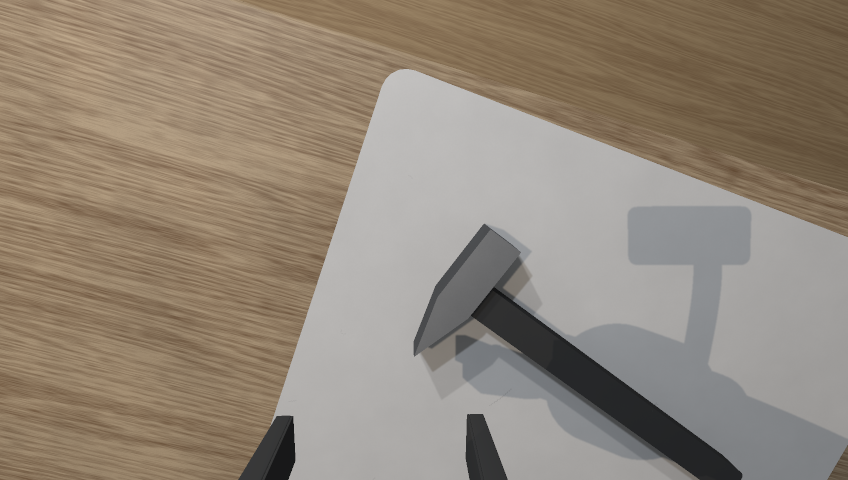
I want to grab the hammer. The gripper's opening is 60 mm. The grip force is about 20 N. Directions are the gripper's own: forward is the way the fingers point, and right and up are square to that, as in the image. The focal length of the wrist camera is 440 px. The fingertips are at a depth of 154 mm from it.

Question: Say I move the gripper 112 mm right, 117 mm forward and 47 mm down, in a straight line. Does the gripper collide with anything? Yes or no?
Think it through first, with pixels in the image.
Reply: Path of the gripper's tip: [380, 437] to [569, 385]
Height above the table: 144 mm to 27 mm
Nothing is in the way.
Answer: No

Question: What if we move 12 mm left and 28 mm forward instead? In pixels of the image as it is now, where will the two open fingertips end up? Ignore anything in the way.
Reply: [282, 395] and [428, 394]

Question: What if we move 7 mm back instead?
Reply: [289, 451] and [468, 449]
